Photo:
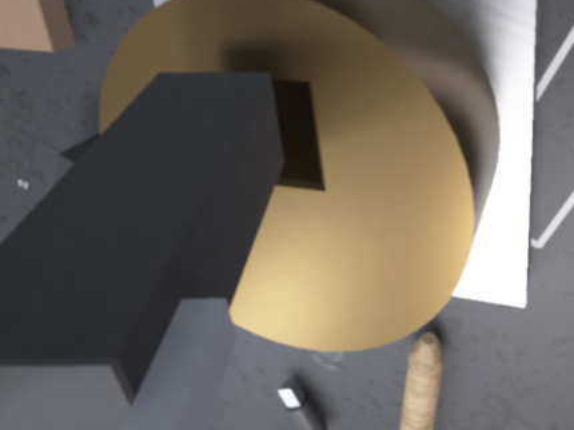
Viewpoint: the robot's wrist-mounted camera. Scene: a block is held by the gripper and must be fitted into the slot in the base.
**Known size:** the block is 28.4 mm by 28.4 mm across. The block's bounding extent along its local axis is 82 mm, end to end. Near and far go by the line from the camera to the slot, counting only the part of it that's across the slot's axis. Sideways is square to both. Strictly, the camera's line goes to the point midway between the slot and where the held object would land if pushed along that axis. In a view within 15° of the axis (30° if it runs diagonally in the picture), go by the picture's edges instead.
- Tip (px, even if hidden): (225, 117)

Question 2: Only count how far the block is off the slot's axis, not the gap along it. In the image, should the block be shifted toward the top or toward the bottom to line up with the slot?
Toward the bottom

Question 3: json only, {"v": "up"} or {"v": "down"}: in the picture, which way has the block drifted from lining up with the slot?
{"v": "up"}

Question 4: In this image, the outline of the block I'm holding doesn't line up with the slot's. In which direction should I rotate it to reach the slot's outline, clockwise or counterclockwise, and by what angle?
Counterclockwise, 4°.
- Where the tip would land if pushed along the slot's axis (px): (239, 108)

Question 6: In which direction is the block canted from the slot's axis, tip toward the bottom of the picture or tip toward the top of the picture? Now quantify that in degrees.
16° up

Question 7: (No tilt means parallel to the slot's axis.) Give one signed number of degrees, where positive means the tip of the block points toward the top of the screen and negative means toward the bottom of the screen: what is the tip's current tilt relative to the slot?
16
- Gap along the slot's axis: 6.6 mm
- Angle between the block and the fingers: 0°

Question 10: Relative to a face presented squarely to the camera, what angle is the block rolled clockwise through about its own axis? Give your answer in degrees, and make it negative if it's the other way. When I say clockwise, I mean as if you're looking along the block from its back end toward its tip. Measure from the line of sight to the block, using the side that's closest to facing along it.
-35
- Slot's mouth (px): (263, 132)

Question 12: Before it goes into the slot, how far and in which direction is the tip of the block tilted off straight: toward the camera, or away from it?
9° away from the camera

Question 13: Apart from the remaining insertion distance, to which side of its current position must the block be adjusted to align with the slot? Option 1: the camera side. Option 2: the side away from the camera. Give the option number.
1

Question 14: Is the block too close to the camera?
No.
